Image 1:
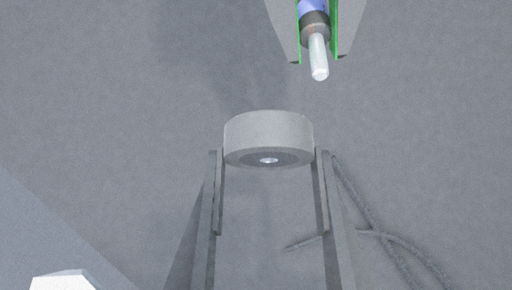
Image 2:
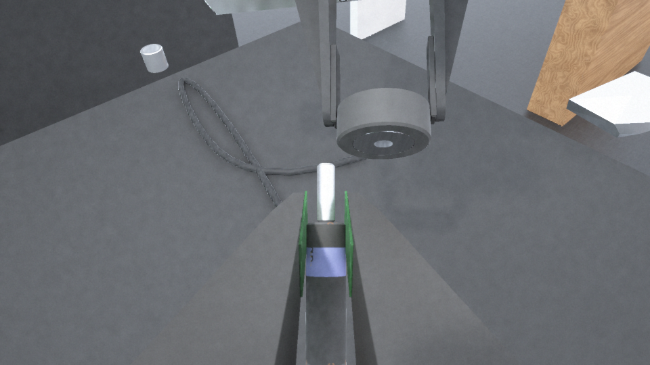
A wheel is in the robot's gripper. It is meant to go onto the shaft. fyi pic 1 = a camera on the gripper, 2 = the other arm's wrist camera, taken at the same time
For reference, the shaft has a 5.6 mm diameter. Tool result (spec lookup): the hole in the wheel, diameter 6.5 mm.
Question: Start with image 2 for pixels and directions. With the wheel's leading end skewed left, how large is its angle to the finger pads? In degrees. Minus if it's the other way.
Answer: 0

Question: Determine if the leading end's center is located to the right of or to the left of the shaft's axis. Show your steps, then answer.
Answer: Leading end at [383, 143], shaft at [326, 164]
Gap along the axis ≈ 9.6 mm
Pushed straight on, it lands at [383, 171]
Its miss has a component of 57.7 px right
Scale that way ≈ 3.07 px/mm
Offset = 57.7 / 3.07 = 18.8 mm
Answer: Right

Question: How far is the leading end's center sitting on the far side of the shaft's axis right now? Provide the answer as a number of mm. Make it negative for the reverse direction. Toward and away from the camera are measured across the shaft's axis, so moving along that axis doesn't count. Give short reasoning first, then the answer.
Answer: Image 2: leading end at [383, 143], shaft at [326, 164]
Image 1: leading end at [268, 127], shaft at [320, 76]
Let g be the gap along the axis, d the offset away from image 2's camera, and s the offset to the right in image 2
s ≈ 18.8 mm
In image 2 it looks 6.9 mm out along the axis: 0.98 g - 0.18 d + 0.01 s = 6.9
In image 1 it looks 14.5 mm out along the axis: 0.76 g + 0.63 d - 0.12 s = 14.5
Solving: g = 9.6 mm, d = 15.0 mm
Answer: +15.0

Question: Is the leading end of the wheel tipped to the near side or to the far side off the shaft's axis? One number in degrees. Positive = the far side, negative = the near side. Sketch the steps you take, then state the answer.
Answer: Leading end at [383, 143]
10 mm back along its center line: [382, 117]
If it were straight, that would be at [382, 115]
The difference has a component of 1.4 px to the far side
At about 0.86 px/mm, that's 1.4 / 0.86 = 1.6 mm
Its tail end leans asin(1.6 / 10) = 9° that way, so its leading end points to the near side
Answer: -9
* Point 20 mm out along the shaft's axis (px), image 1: [328, 128]
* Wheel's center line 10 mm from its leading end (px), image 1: [268, 153]
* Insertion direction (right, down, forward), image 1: [0.00, -0.89, 0.46]
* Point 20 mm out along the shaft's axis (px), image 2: [326, 101]
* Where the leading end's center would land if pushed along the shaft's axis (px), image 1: [267, 106]

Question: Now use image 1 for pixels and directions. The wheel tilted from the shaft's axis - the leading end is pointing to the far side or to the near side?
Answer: Near side

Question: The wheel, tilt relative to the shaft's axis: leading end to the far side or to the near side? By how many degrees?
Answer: 9° to the near side
